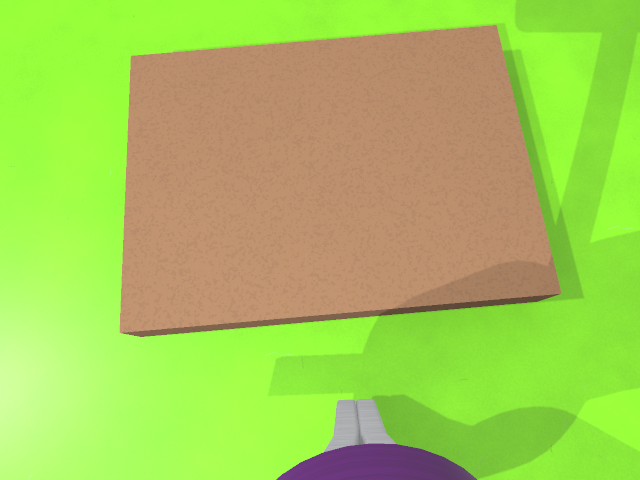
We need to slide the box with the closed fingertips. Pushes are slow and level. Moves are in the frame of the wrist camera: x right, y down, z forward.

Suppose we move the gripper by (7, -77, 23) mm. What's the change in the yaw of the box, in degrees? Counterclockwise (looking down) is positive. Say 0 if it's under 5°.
9

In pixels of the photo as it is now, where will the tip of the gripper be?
(367, 222)

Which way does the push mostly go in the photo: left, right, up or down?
up

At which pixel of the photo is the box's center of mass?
(326, 174)

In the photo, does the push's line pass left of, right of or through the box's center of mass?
Right of it

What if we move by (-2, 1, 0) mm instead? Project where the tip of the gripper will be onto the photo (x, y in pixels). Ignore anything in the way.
(352, 423)

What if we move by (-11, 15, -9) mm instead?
(327, 472)
